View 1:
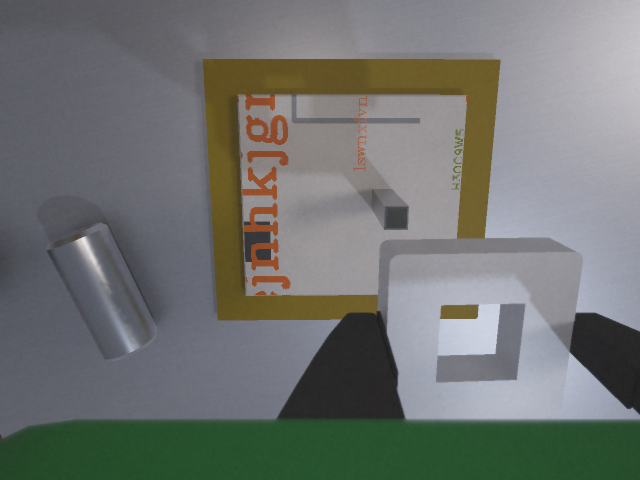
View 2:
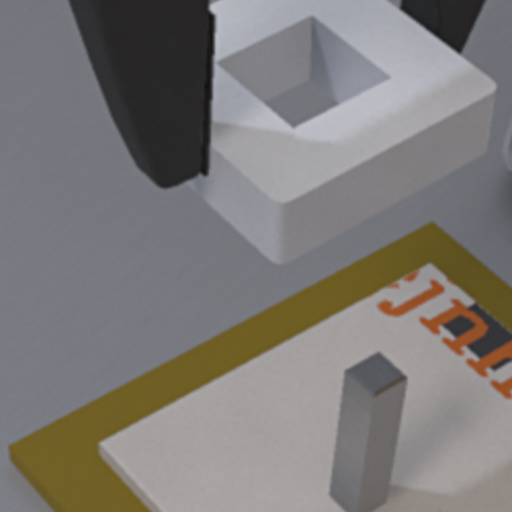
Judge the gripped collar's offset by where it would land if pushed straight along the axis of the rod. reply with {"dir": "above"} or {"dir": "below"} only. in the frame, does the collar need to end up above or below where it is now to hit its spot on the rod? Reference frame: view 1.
{"dir": "above"}
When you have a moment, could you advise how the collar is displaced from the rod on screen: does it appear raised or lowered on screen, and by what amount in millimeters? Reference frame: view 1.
Lowered, 14 mm
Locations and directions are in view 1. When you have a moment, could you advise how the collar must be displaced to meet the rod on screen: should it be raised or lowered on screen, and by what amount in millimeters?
Raised, 14 mm
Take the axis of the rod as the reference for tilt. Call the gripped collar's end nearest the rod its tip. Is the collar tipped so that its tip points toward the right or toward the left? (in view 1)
Its tip points toward the left.
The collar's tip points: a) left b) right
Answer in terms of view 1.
a
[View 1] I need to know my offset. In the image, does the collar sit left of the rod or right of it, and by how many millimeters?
Right of it, 8 mm
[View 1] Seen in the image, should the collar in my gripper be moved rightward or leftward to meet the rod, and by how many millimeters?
Leftward, 8 mm
